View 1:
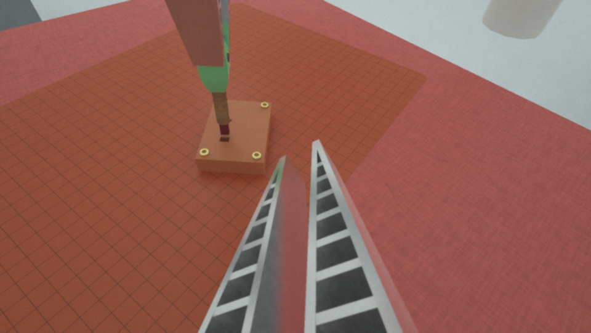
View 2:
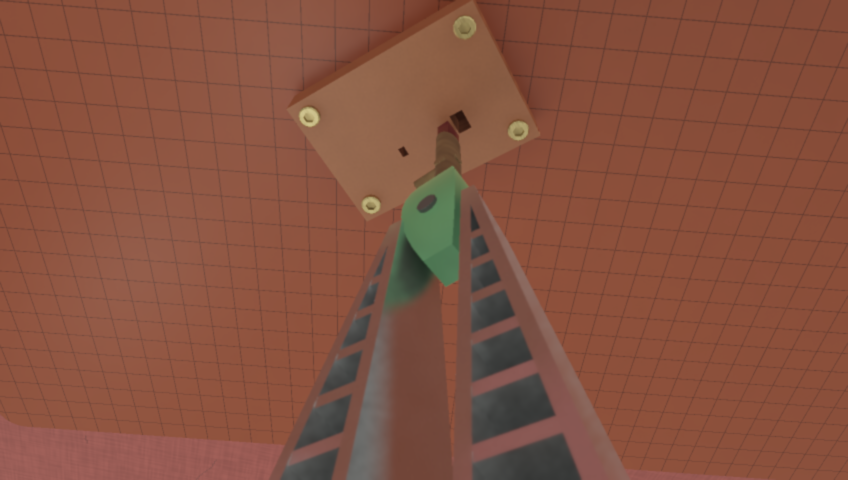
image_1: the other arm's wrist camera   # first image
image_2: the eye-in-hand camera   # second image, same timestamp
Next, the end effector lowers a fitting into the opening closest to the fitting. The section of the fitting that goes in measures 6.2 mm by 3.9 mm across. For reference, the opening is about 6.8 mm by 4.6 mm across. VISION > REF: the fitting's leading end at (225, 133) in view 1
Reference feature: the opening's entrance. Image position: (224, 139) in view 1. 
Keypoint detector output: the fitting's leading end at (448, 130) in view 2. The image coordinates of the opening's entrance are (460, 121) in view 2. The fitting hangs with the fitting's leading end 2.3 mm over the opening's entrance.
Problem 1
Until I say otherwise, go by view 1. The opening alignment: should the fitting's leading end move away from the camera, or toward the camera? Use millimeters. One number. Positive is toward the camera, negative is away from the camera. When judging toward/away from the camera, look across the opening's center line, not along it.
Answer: +4
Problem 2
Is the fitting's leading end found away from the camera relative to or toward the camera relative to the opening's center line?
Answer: Away
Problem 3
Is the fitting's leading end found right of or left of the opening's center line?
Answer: Right
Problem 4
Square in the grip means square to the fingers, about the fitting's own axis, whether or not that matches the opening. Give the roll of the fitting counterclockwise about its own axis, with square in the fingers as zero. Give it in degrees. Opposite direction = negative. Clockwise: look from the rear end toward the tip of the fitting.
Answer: +6.2
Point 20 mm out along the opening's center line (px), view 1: (220, 118)
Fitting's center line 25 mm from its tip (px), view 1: (221, 106)
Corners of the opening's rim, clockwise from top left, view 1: (220, 137), (229, 137), (228, 142), (219, 141)
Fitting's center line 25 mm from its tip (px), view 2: (448, 164)
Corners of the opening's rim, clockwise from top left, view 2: (449, 116), (461, 109), (471, 127), (459, 133)
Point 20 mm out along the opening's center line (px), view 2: (462, 147)
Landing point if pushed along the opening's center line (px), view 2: (448, 128)
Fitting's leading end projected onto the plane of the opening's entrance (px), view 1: (225, 135)
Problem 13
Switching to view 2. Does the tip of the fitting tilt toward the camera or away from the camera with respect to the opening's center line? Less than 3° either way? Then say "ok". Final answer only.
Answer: ok
